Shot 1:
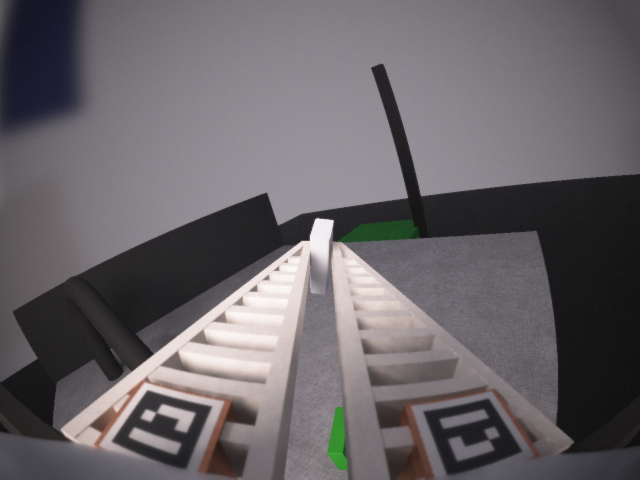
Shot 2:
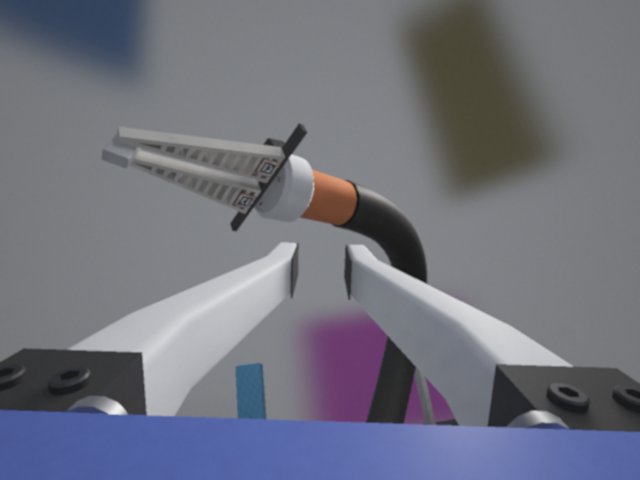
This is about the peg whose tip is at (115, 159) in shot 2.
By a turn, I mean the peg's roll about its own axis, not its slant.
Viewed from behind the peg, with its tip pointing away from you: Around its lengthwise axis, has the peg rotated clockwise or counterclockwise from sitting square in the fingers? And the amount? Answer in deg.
Clockwise, 8 degrees

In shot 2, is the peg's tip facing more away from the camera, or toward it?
Toward
